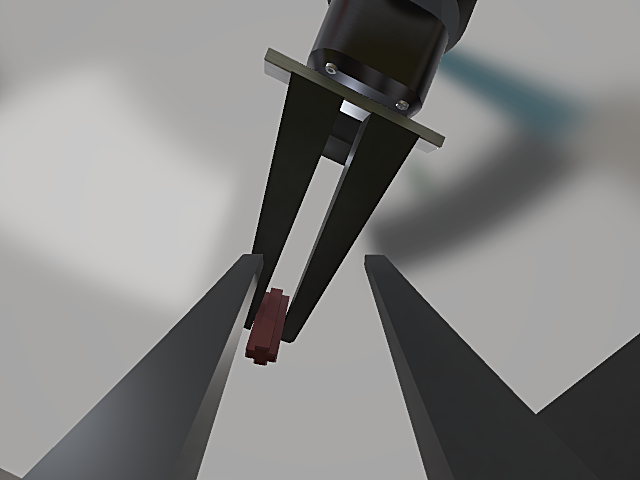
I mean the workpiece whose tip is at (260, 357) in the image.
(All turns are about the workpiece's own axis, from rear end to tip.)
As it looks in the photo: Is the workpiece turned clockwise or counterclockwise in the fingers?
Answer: counterclockwise
